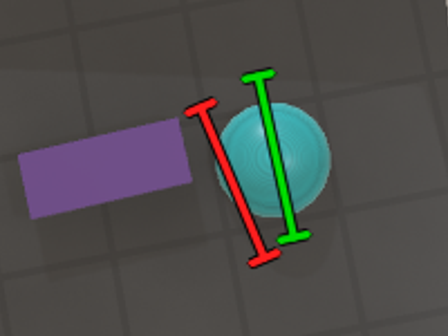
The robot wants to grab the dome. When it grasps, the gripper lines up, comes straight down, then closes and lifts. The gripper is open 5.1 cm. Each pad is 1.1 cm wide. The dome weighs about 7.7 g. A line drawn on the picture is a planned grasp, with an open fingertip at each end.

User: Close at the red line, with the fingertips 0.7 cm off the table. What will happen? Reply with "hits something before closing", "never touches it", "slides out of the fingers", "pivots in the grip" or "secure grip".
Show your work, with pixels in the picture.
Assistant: Open fingertips: (200, 107) and (264, 258)
Way in: clear.
The fingers overlap it by 0.9 cm from their tips.
They meet a corner or a slope.
That's too steep for friction to hold.
Answer: slides out of the fingers
